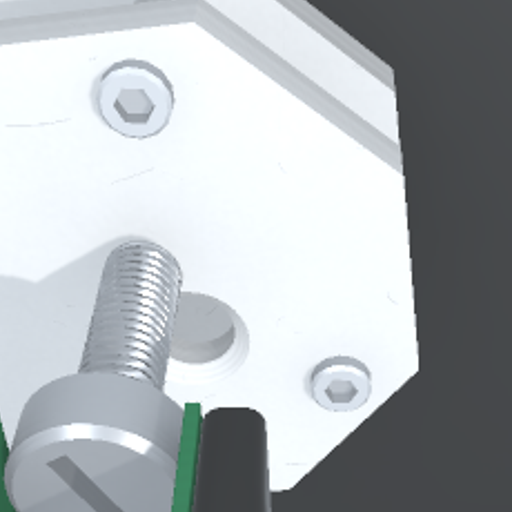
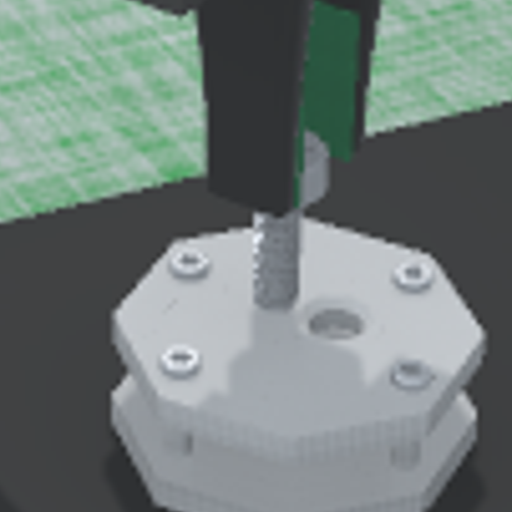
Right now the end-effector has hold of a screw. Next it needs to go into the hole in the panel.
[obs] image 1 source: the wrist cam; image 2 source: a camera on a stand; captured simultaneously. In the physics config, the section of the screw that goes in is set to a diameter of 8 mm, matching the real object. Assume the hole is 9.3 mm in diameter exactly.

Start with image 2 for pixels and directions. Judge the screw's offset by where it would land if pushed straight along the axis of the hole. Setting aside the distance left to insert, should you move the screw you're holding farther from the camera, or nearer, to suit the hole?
Nearer

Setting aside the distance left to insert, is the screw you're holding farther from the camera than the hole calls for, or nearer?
Farther

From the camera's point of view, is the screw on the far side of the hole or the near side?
The far side

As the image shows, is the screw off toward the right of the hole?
No
